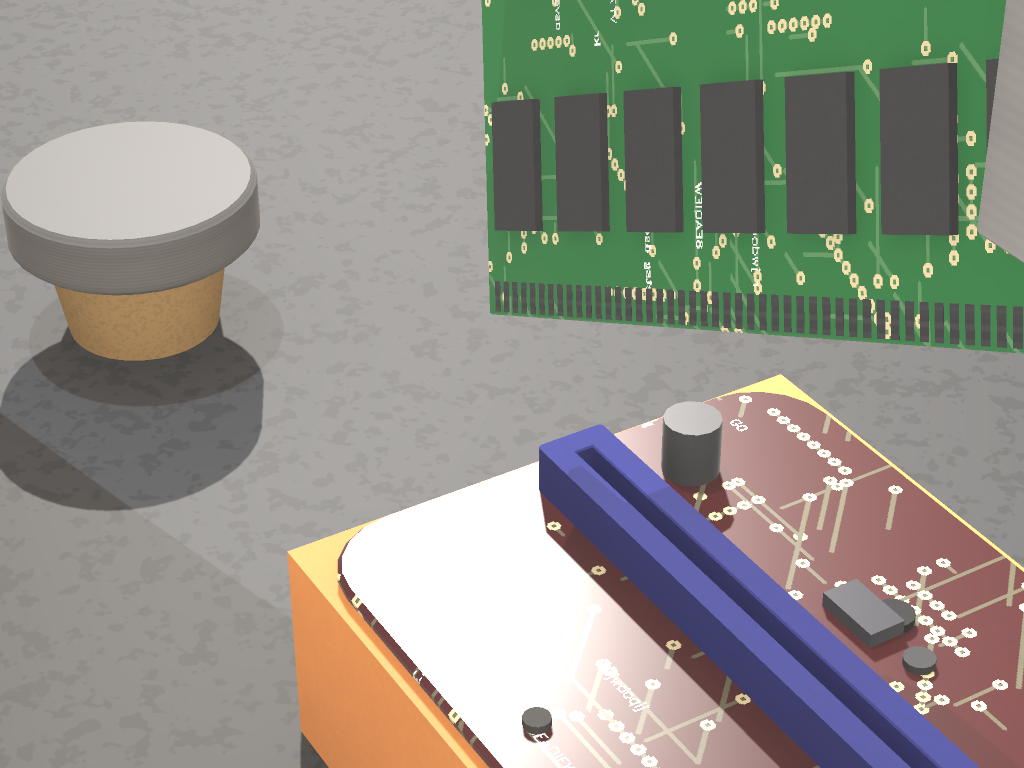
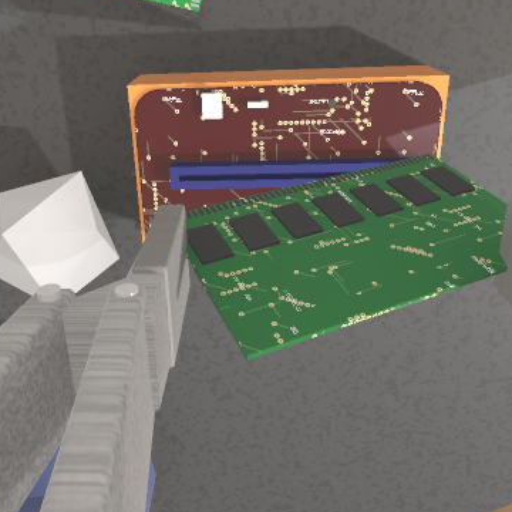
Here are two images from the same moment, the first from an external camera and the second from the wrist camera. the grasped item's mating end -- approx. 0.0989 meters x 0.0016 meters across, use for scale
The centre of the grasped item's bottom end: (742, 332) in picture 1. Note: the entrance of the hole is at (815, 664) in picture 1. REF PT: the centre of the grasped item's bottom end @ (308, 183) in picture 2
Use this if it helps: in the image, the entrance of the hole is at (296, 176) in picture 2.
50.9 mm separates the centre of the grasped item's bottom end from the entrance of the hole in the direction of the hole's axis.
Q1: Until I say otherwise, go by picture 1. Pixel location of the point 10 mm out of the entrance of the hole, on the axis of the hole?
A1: (821, 597)

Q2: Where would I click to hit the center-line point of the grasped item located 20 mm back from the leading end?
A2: (738, 131)

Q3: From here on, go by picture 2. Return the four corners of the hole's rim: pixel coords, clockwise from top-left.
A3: (182, 175), (413, 170), (413, 176), (182, 181)

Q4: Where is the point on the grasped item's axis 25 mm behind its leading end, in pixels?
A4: (352, 226)

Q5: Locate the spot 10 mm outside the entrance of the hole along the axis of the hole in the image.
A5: (298, 183)

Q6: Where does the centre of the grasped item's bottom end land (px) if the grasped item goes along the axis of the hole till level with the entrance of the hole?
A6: (295, 143)

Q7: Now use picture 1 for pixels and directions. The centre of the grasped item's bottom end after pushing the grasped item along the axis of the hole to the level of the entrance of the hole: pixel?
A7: (718, 710)

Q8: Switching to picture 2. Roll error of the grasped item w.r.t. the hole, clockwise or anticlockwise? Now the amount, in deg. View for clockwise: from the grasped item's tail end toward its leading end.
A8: 0°

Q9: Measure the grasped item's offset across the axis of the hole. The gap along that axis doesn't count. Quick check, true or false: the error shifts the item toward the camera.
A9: True

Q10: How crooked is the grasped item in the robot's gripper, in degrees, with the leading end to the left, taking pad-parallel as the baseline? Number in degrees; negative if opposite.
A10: +25

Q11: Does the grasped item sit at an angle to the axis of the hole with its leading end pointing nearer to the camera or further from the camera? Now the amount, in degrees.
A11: Nearer, 21°

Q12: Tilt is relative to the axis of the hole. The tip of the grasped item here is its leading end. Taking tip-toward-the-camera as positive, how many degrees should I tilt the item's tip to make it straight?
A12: -21 degrees
